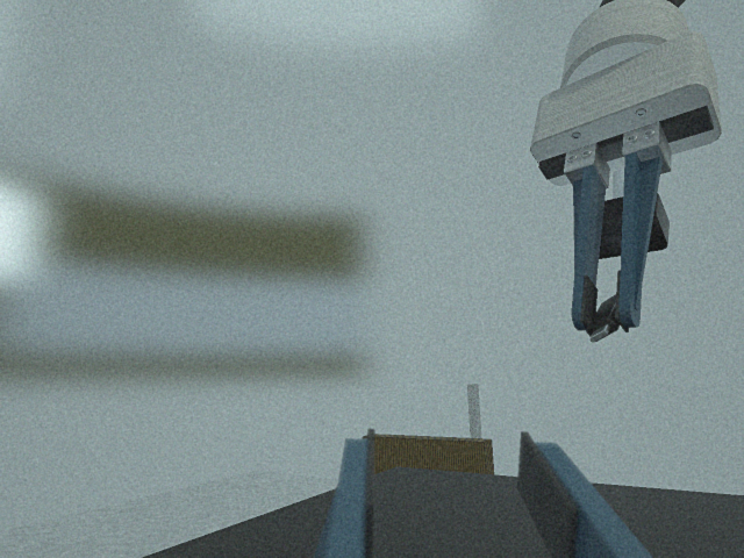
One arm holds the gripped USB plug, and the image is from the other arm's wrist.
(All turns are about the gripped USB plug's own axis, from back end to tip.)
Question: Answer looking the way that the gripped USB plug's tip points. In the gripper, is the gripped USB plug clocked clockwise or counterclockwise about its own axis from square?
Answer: clockwise
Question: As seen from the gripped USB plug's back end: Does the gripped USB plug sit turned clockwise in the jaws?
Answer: yes
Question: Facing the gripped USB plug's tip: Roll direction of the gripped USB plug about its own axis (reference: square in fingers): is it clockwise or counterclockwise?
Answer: counterclockwise
